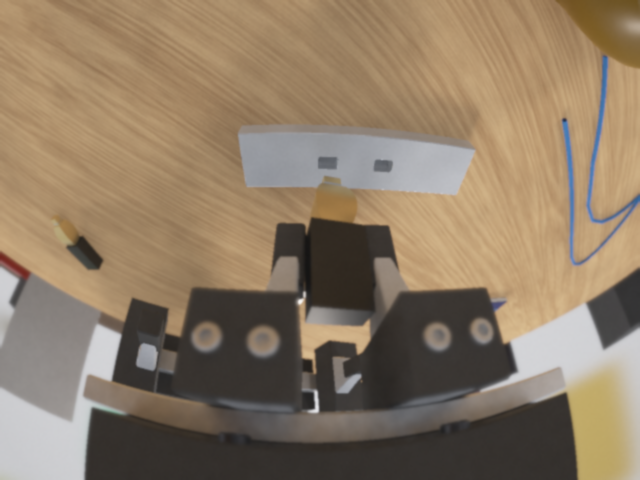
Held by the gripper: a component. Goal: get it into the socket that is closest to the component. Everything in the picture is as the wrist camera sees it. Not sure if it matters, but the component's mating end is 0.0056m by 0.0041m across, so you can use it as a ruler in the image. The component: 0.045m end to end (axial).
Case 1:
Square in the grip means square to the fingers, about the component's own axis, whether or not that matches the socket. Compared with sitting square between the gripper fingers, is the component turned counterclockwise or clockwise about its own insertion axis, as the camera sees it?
Clockwise

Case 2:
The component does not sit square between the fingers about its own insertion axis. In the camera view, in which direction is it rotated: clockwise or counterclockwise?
Clockwise

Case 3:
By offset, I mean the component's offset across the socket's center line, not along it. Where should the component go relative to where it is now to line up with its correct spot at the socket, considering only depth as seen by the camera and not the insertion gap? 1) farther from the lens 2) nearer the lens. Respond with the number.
2

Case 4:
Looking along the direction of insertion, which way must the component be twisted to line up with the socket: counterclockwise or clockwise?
counterclockwise

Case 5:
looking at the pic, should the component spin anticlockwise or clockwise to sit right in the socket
anticlockwise

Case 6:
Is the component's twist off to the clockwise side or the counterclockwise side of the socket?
clockwise

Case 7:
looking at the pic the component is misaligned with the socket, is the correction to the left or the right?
to the left

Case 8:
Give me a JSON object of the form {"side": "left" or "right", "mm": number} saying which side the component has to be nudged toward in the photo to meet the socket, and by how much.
{"side": "left", "mm": 1}
